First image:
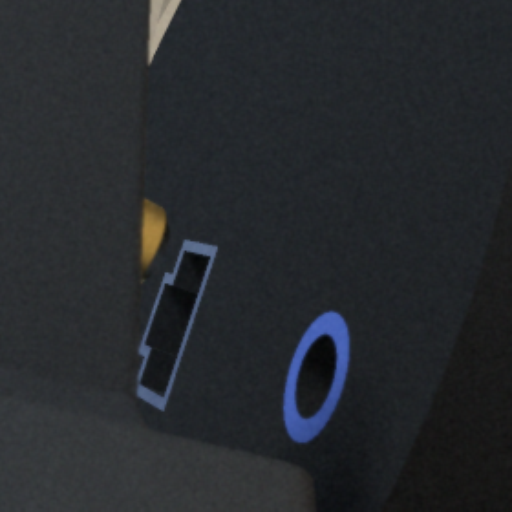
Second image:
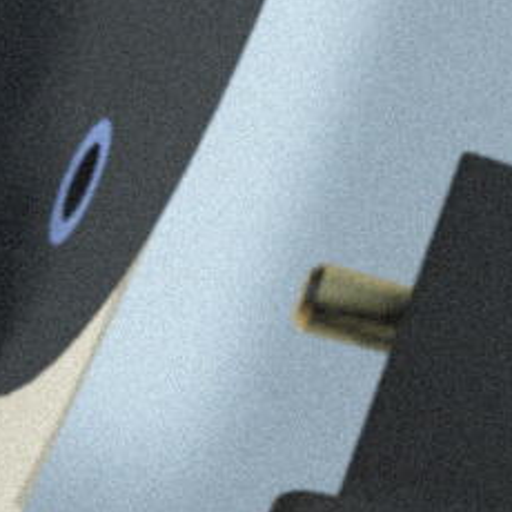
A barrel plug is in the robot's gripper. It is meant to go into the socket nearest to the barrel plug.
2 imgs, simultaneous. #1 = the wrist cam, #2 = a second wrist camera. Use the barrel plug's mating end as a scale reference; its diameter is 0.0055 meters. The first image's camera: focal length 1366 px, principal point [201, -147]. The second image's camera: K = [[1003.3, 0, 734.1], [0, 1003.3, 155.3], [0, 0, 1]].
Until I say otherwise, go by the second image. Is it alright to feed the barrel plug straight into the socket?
Not yet. Swing the barrel plug's tail end 6° closer to the camera, pivoting on its leading end. Shift the barrel plug 0.34 cm up in the image and 0.47 cm closer to the camera. Then guide it straight in.
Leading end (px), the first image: [153, 252]
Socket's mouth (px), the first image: [316, 376]
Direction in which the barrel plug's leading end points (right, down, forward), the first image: [0.84, 0.50, 0.22]
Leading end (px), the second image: [301, 293]
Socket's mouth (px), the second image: [80, 181]
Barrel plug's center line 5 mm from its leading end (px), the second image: [367, 311]
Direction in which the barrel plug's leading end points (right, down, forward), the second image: [-0.84, -0.33, -0.42]
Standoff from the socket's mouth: 1.54 cm
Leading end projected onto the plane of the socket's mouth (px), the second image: [75, 232]
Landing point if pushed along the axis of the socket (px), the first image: [360, 330]

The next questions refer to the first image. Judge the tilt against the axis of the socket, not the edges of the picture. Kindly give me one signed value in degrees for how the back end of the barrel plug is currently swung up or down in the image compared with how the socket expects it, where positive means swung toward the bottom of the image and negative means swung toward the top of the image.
-6°

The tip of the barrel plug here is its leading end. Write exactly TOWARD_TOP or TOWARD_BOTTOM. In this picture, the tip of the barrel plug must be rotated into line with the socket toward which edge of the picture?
TOWARD_TOP

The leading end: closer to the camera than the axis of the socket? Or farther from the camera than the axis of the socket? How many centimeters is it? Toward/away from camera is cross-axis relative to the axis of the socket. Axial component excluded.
Closer, 0.44 cm
